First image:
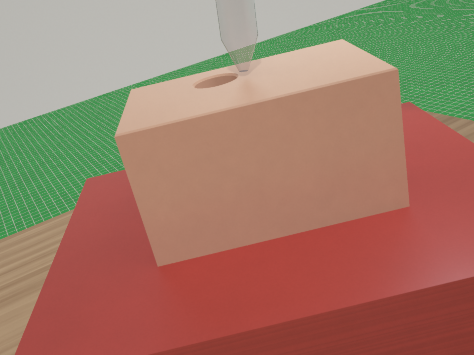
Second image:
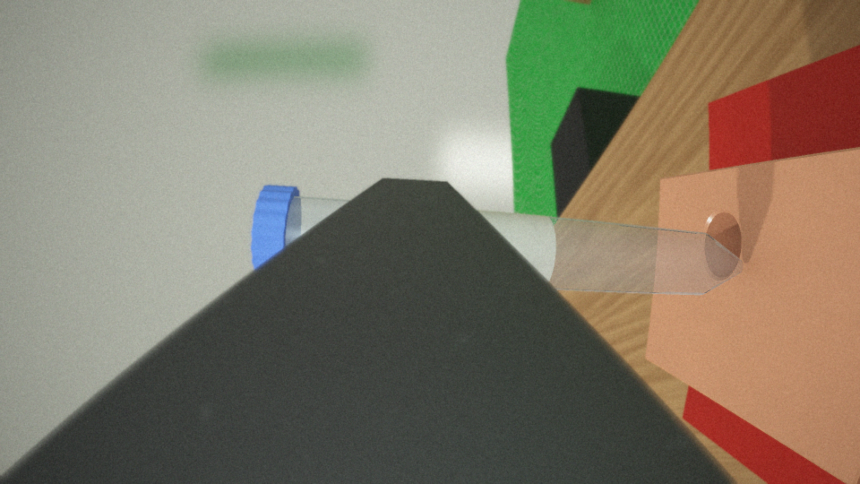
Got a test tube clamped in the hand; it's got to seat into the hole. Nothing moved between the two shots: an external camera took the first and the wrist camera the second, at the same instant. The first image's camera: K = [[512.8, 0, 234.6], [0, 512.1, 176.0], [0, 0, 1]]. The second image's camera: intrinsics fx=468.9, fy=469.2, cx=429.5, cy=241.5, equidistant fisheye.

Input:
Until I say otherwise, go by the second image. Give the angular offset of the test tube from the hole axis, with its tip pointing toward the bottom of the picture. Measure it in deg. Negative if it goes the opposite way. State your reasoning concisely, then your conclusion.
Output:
Tip at [738, 266]
50 mm back along its center line: [547, 252]
If it were straight, that would be at [540, 256]
The difference has a component of 4.8 px toward the top of the picture
At about 5.12 px/mm, that's 4.8 / 5.12 = 0.9 mm
Its rear end leans asin(0.9 / 50) = 1° that way, so its tip points toward the bottom of the picture
So: 1
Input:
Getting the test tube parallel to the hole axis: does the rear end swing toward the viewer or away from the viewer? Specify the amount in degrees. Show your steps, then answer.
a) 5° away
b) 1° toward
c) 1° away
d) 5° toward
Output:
Tip at [738, 266]
50 mm back along its center line: [547, 252]
If it were straight, that would be at [540, 256]
The difference has a component of 5.7 px toward the viewer
At about 1.35 px/mm, that's 5.7 / 1.35 = 4.2 mm
Its rear end leans asin(4.2 / 50) = 5° that way, so its tip points away from the viewer
So: a
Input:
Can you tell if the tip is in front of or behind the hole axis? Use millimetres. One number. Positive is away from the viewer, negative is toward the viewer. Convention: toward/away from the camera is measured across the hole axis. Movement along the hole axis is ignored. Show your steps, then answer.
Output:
The second image: tip at [738, 266], hole at [720, 244]
The first image: tip at [243, 71], hole at [215, 80]
Let g be the gap along the axis, d the offset away from the second image's camera, and s the offset downward in the second image
s ≈ 5.1 mm
In the second image it looks -5.0 mm out along the axis: 0.8 g + 0.6 d - 0.01 s = -5.0
In the first image it looks 11.3 mm across the axis (right is positive): -1.0 d + 0.05 s = 11.3
Solving: g = 2.1 mm, d = -11.0 mm
So: -11.0
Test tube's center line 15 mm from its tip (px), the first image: [238, 30]
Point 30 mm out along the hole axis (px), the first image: [196, 0]
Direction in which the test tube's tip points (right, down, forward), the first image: [0.13, 0.91, 0.39]
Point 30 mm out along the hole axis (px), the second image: [619, 237]
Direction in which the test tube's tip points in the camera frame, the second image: [0.99, 0.07, 0.11]
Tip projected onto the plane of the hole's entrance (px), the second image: [744, 266]
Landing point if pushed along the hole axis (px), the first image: [244, 76]
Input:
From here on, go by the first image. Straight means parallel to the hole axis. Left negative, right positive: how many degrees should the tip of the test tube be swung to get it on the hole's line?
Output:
5°
